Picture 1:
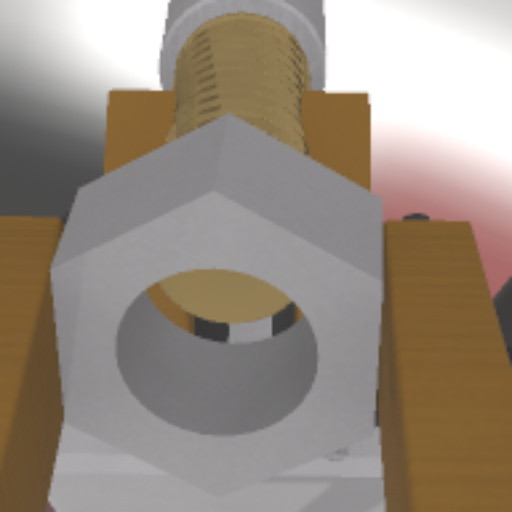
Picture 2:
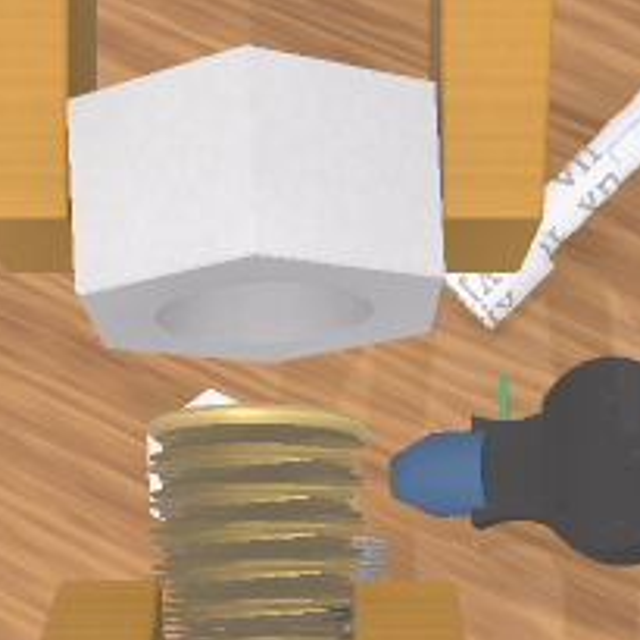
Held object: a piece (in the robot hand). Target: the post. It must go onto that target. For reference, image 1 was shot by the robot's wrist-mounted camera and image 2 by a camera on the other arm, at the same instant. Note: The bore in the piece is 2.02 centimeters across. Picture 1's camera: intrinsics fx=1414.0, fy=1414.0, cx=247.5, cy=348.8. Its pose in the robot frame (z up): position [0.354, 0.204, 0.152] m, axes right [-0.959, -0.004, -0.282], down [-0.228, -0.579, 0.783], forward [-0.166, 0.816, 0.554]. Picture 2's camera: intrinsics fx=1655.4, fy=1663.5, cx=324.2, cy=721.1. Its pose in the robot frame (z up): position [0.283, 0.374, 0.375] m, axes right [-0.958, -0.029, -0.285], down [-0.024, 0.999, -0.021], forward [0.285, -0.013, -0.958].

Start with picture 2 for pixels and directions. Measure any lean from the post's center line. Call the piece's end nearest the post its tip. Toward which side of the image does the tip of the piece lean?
Right

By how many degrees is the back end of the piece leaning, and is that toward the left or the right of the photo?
3°, toward the left.

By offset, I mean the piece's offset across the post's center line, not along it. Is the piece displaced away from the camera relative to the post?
Yes

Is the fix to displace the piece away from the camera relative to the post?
No

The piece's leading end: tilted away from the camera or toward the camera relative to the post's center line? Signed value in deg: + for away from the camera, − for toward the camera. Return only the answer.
-2

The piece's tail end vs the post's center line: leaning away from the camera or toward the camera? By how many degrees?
2 deg away
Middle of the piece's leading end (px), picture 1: (230, 266)
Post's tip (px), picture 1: (231, 260)
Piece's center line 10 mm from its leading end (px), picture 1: (222, 317)
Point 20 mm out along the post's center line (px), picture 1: (224, 363)
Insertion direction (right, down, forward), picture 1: [0.02, -0.60, 0.80]
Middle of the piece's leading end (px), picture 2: (264, 315)
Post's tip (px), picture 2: (257, 421)
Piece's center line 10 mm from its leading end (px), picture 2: (259, 207)
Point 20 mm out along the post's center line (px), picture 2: (257, 193)
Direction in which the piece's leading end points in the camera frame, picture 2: [0.05, 1.00, -0.03]
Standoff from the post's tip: 10.8 mm
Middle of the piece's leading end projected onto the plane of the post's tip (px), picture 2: (264, 432)
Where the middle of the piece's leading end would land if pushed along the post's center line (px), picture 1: (233, 215)

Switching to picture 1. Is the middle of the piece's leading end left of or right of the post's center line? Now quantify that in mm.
0.0 mm
